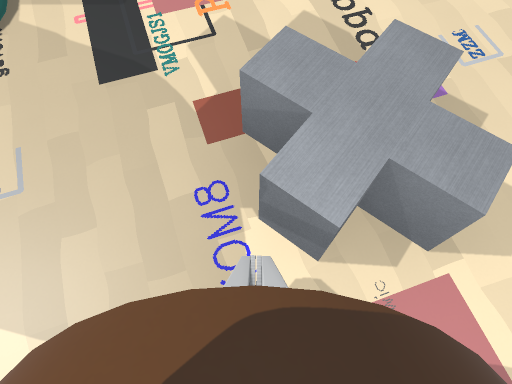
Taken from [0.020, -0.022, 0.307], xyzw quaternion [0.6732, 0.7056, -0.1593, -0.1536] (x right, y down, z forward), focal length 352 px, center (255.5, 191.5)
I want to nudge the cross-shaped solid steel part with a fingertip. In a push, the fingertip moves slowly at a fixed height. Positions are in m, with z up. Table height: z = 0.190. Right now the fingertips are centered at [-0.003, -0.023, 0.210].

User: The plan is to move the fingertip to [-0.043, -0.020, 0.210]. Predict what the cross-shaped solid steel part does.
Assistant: It slides, and turns clockwise by about 20° (seen from above).

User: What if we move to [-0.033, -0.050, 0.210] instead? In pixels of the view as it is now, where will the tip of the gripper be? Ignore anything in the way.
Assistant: [175, 170]

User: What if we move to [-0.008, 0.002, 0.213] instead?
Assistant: [346, 252]
